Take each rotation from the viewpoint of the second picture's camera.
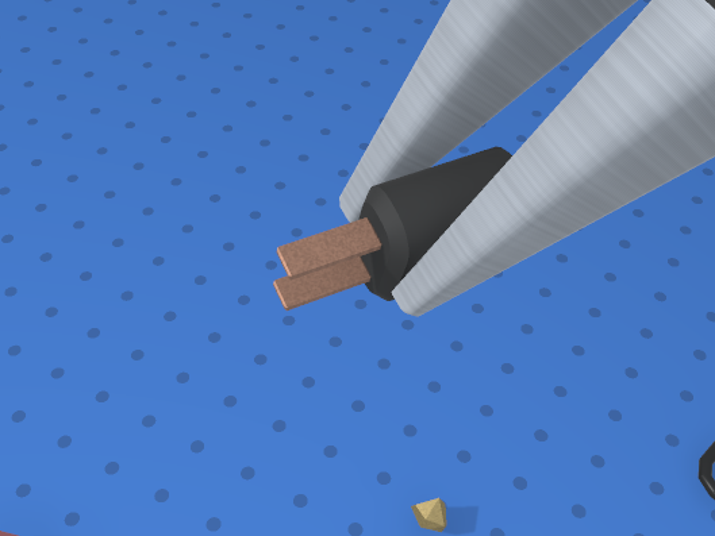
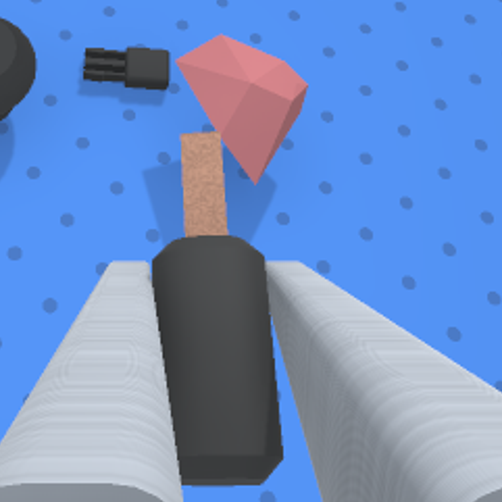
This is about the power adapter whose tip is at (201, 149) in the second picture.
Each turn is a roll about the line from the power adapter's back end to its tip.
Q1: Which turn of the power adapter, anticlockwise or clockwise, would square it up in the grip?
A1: Clockwise
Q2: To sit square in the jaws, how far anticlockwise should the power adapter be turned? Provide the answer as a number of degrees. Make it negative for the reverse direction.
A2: -7
